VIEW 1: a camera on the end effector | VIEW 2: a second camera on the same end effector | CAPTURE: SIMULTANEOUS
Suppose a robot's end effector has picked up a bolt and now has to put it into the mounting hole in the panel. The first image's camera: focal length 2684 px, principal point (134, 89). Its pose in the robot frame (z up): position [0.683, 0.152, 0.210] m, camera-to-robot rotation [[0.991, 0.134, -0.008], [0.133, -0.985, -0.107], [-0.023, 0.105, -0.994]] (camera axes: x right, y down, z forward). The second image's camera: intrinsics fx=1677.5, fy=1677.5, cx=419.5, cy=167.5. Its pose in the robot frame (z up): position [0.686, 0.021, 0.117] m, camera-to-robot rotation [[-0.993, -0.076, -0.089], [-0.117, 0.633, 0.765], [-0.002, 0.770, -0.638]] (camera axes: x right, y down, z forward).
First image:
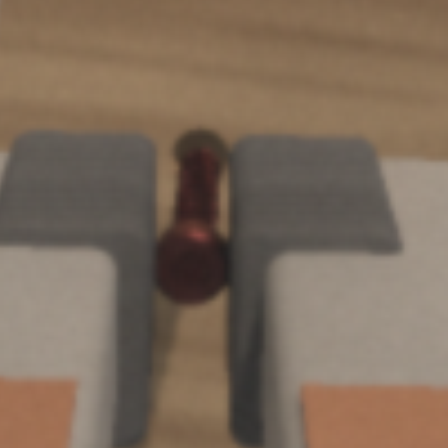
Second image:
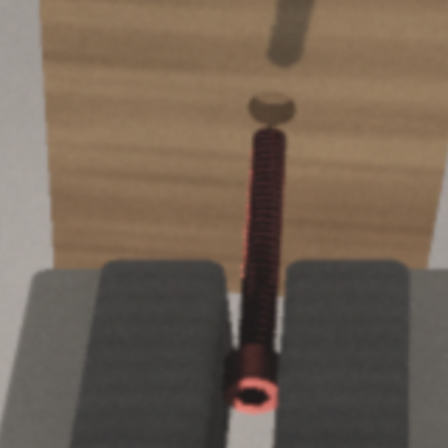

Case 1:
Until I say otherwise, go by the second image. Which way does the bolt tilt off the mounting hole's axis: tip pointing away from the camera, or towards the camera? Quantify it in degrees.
0°
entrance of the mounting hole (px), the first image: (200, 156)
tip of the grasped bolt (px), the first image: (199, 168)
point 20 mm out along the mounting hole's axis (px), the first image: (197, 226)
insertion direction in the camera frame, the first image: [0.03, -0.20, 0.98]
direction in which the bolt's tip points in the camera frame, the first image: [0.04, -0.20, 0.98]
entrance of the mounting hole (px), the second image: (272, 108)
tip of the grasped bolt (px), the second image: (269, 137)
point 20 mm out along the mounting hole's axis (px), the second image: (258, 286)
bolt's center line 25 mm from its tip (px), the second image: (254, 376)
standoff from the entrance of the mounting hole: 3.6 mm
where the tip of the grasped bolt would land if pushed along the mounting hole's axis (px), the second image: (272, 108)
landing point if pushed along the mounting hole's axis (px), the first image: (200, 156)
